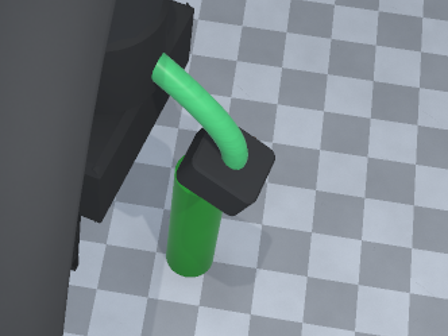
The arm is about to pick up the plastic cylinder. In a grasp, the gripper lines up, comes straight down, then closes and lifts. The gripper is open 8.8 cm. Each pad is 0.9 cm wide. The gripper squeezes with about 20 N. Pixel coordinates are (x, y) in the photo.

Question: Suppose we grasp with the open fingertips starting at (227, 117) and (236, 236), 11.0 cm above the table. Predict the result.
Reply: It slips out as the fingers close.
